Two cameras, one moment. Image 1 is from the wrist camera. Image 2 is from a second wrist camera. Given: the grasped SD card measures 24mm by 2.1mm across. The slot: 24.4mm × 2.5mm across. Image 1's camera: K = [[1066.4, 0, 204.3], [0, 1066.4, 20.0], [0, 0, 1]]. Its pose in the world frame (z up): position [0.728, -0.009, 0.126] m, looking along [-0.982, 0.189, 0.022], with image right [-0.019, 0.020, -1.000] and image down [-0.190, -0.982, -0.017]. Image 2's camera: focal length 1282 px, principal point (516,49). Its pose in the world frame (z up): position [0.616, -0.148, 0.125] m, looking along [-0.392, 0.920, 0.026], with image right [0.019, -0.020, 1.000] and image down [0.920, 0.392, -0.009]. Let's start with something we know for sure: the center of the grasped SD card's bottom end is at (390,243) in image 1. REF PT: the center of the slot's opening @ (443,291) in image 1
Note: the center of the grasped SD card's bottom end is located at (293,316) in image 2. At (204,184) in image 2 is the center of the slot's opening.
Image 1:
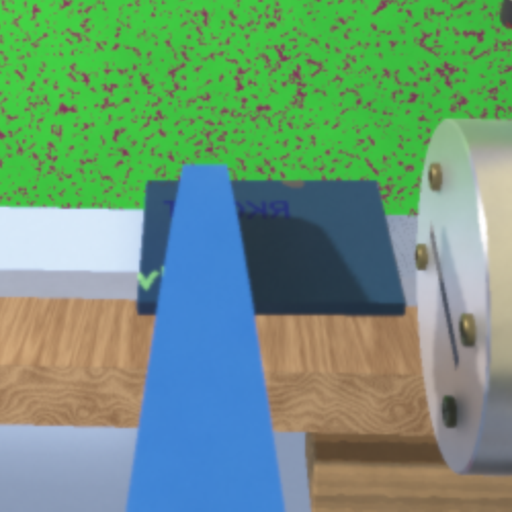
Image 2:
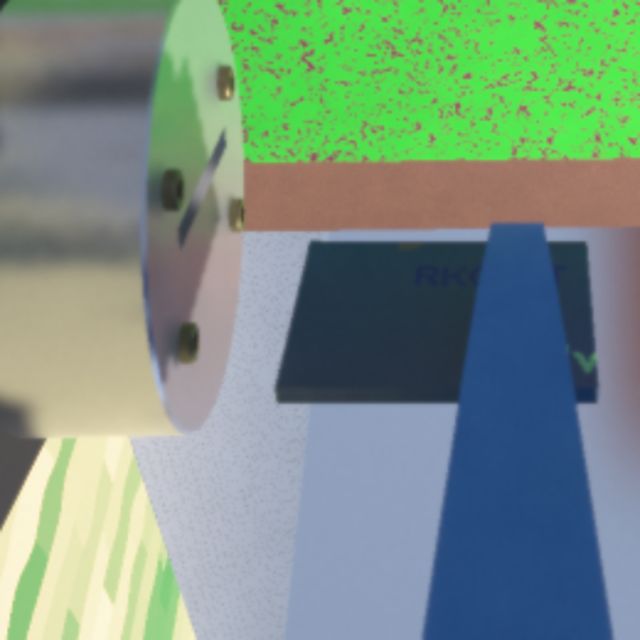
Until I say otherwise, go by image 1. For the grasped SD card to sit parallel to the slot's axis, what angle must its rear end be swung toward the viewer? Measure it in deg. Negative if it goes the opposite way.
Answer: -1
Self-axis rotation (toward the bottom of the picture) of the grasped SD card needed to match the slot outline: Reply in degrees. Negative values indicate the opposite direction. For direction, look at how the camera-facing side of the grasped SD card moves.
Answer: 8
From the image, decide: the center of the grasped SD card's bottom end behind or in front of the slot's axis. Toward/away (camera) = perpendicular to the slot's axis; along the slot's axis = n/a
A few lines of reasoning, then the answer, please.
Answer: Image 1: leading end at (390,243), slot at (443,291)
Image 2: leading end at (293,316), slot at (204,184)
Let g be the gap along the axis, d the offset away from image 1's camera, and s the offset downward in image 1
s ≈ -6.1 mm
In image 1 it looks 6.4 mm out along the axis: 0.98 g + 0.19 d = 6.4
In image 2 it looks 14.1 mm across the axis (down is positive): -0.96 d - 0.26 s = 14.1
Solving: g = 9.1 mm, d = -13.0 mm
Answer: in front
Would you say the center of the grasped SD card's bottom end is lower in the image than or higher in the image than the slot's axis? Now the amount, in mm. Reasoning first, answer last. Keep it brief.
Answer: Leading end at (390,243), slot at (443,291)
Gap along the axis ≈ 9.1 mm
Pushed straight in, it lands at (462,244)
Its miss has a component of 46.9 px toward the top of the picture
Scale that way ≈ 7.68 px/mm
Offset = 46.9 / 7.68 = 6.1 mm
Answer: 6.1 mm higher
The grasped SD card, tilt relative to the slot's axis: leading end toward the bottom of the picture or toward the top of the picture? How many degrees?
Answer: 1 degree up
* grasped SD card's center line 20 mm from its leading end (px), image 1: (235,242)
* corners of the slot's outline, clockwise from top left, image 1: (431,220), (459,359), (456,371), (429,232)
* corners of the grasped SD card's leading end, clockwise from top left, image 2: (308,240), (310,255), (275,403), (273,387)
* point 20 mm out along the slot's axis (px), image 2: (393,181)
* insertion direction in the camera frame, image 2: [-1.00, 0.01, -0.03]
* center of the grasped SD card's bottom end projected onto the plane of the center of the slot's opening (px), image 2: (207,317)
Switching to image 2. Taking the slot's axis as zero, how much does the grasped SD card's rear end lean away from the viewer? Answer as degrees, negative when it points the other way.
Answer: -1
